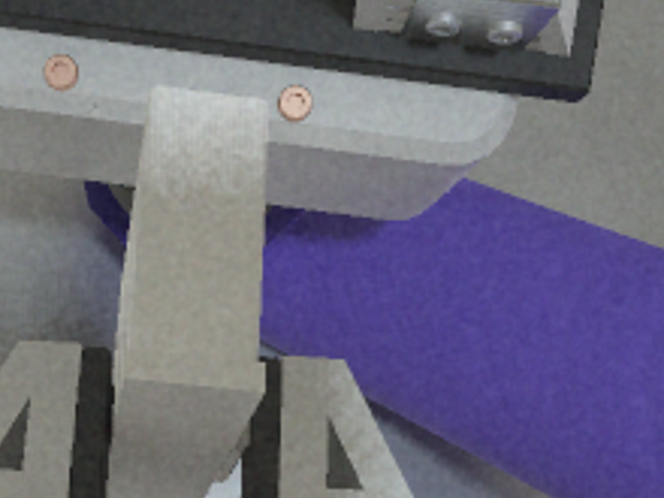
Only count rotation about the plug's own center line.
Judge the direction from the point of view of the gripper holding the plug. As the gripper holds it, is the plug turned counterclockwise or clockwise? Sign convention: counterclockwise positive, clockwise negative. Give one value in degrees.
-6

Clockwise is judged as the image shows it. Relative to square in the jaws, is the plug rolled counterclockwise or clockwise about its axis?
Clockwise

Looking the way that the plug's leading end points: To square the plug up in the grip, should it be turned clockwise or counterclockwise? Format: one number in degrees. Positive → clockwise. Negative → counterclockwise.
-6
